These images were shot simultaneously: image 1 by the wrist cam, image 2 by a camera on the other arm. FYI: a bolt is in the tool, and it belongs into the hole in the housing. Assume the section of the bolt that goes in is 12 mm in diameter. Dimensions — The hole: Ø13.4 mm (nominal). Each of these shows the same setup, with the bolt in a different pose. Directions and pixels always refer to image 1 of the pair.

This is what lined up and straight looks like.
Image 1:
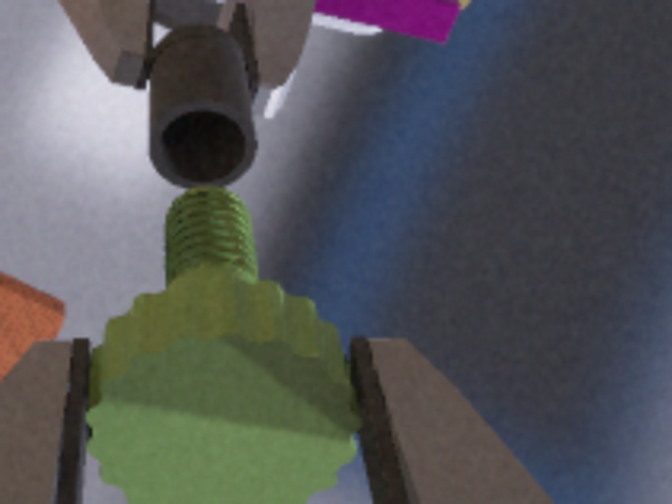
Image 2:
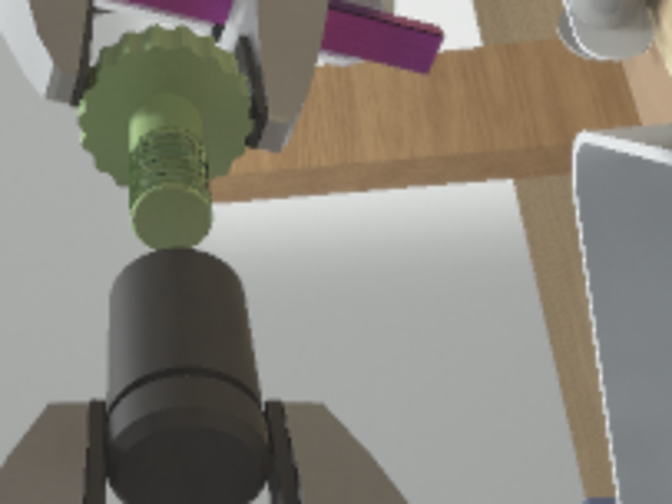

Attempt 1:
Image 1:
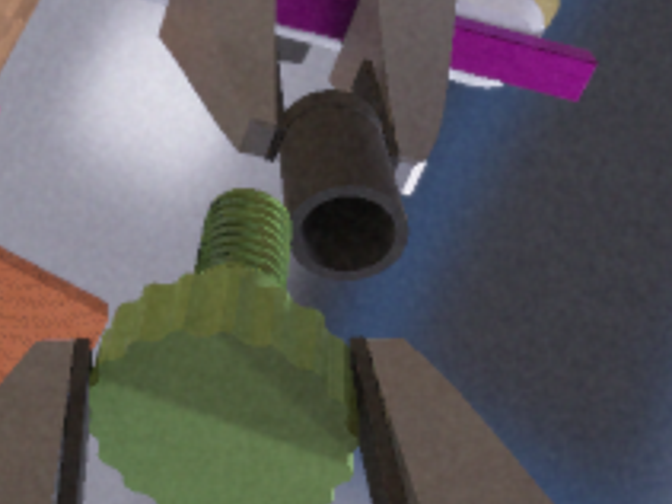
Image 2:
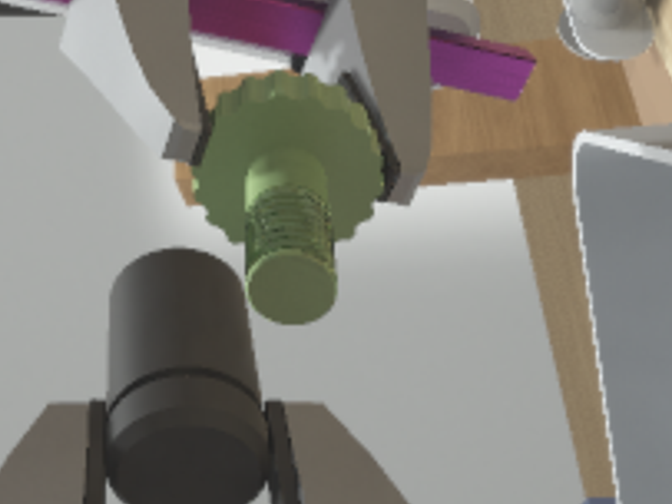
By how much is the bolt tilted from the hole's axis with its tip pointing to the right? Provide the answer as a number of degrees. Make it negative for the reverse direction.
7
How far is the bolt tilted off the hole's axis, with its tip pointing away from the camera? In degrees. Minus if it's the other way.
1

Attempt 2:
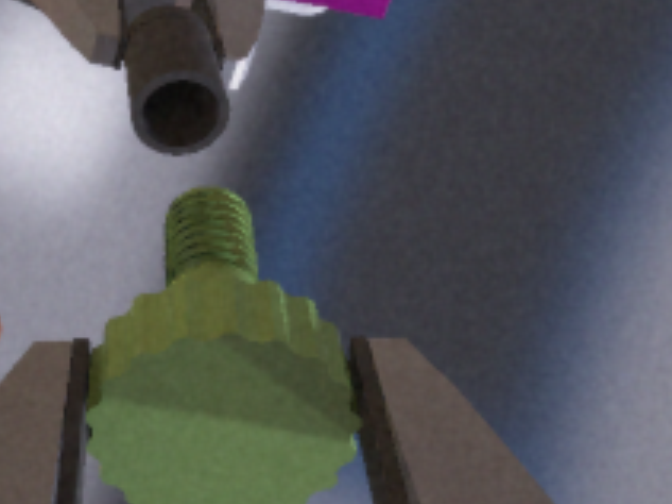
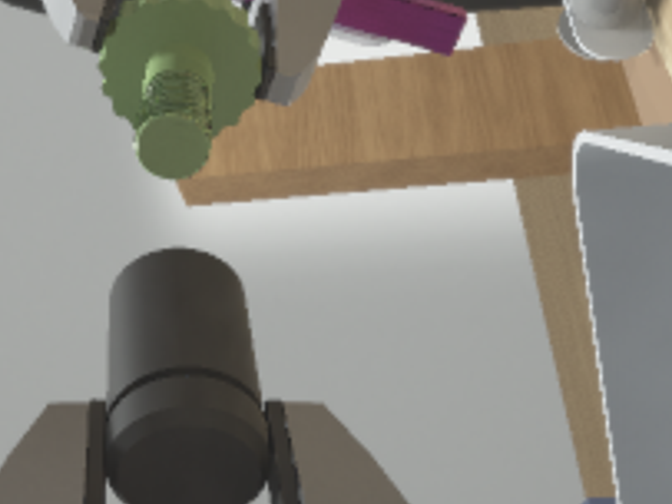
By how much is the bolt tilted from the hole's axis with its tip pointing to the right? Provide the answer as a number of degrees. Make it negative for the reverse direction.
5

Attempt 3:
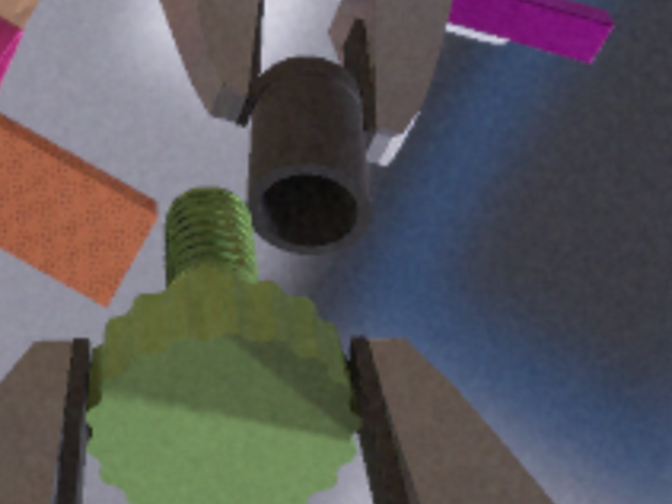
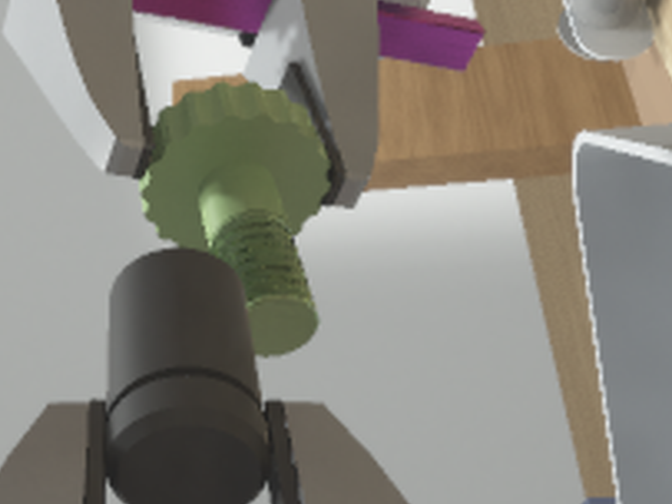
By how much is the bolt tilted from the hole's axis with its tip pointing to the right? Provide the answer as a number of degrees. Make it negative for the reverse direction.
-7
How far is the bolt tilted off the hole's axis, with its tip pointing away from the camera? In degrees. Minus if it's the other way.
6

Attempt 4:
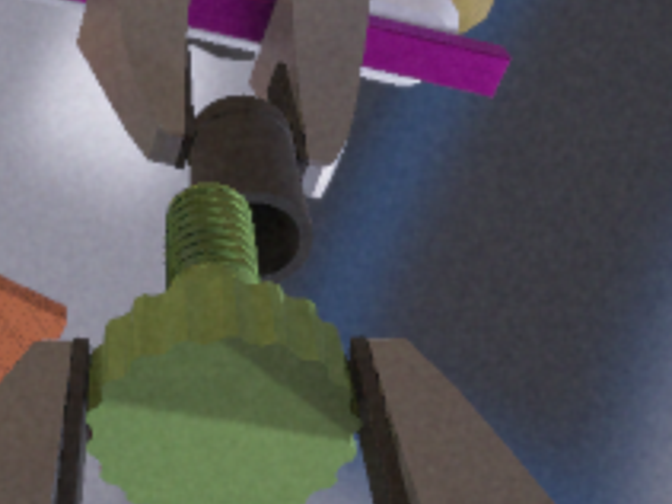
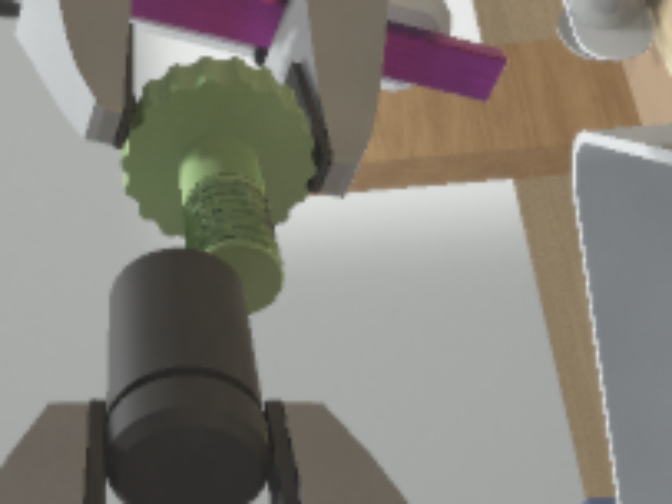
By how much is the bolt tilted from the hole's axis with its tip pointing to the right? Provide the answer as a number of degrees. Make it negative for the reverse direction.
0
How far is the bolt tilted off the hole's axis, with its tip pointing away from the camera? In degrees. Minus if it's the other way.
-1

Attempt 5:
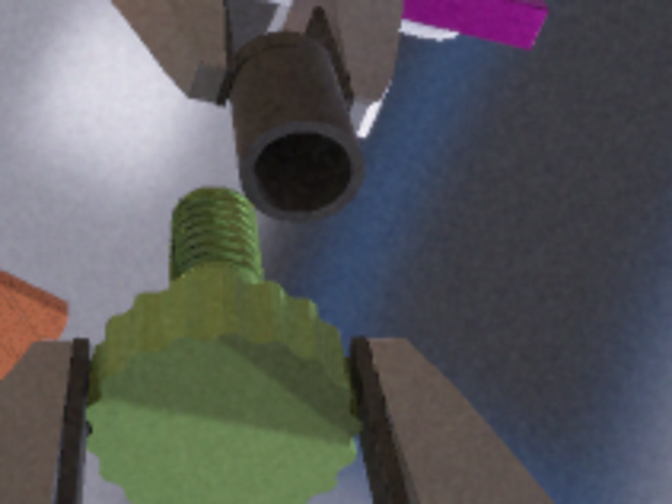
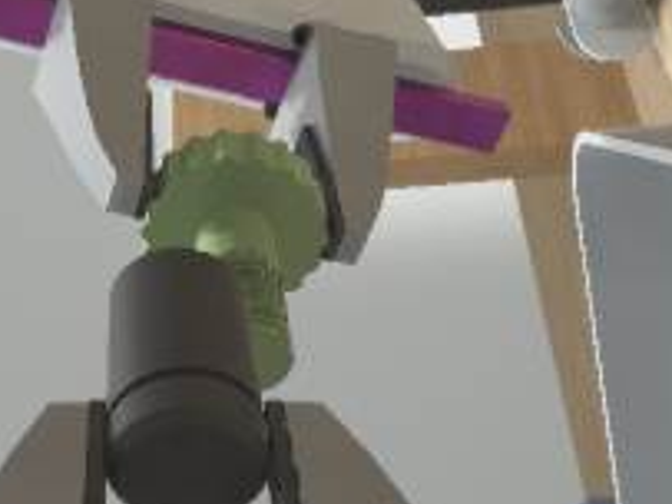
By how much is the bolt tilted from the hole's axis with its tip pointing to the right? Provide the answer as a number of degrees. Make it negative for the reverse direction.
1
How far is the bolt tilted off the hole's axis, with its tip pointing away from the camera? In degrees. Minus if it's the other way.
0
